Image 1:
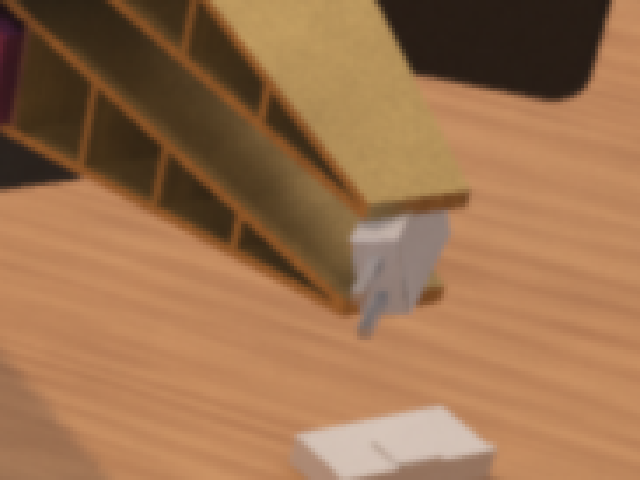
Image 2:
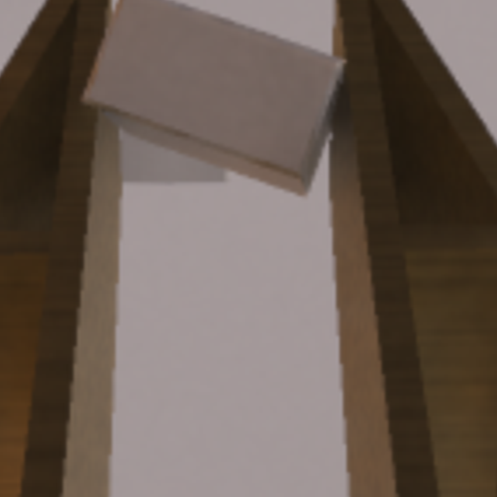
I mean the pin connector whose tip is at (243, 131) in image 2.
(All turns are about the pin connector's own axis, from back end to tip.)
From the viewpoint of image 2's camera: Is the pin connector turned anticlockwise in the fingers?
no
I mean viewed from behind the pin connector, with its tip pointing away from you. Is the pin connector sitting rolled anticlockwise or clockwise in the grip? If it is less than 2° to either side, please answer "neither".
clockwise
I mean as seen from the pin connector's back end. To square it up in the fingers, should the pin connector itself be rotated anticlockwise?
yes
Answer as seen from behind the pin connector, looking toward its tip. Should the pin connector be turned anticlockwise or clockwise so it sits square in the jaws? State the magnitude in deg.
anticlockwise, 20°
